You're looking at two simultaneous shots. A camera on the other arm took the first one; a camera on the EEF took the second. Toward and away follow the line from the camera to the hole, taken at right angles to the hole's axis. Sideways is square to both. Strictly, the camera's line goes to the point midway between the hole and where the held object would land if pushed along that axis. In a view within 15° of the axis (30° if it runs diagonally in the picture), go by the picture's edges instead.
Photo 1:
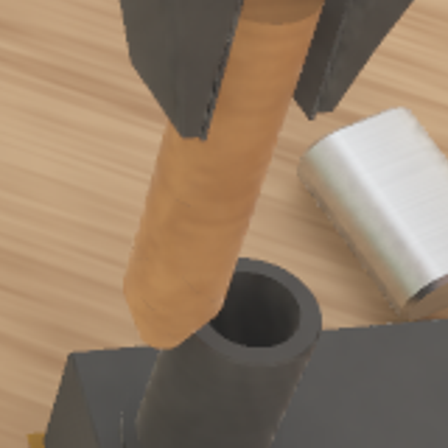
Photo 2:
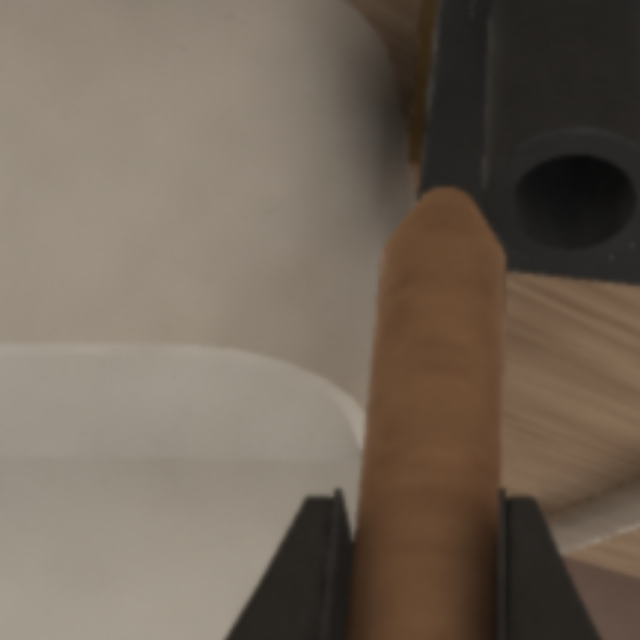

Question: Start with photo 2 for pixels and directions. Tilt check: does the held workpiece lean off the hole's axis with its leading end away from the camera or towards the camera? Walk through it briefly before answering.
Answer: Leading end at [446, 210]
30 mm back along its center line: [432, 455]
If it were straight, that would be at [434, 461]
The difference has a component of 6.5 px towards the camera
At about 6.0 px/mm, that's 6.5 / 6.0 = 1.1 mm
Its back end leans asin(1.1 / 30) = 2° that way, so its leading end points away from the camera
Final answer: away

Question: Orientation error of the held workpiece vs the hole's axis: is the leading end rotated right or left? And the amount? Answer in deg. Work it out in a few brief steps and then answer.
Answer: Leading end at [446, 210]
30 mm back along its center line: [432, 455]
If it were straight, that would be at [434, 461]
The difference has a component of 1.8 px left
At about 11.13 px/mm, that's 1.8 / 11.13 = 0.2 mm
Its back end leans asin(0.2 / 30) = 0° that way
Final answer: 0°

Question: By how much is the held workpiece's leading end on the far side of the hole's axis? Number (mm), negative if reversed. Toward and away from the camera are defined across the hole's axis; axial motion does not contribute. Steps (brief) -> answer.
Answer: Photo 2: leading end at [446, 210], hole at [573, 204]
Photo 1: leading end at [160, 331], hole at [251, 309]
Let g be the gap along the axis, d the offset away from photo 2's camera, and s the offset to the right in photo 2
s ≈ -12.8 mm
In photo 2 it looks -0.2 mm out along the axis: 0.71 g + 0.71 d + 0.06 s = -0.2
In photo 1 it looks -6.2 mm out along the axis: 0.69 g - 0.55 d + 0.47 s = -6.2
Solving: g = 0.2 mm, d = 0.6 mm
Final answer: 0.6
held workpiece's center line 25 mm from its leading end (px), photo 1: [205, 185]
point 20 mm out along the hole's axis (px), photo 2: [576, 366]
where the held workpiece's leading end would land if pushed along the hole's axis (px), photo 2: [446, 208]
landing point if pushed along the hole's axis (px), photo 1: [160, 332]

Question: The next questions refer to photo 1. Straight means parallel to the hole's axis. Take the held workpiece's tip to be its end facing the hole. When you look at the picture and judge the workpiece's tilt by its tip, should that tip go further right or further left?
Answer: The tip should go further left.
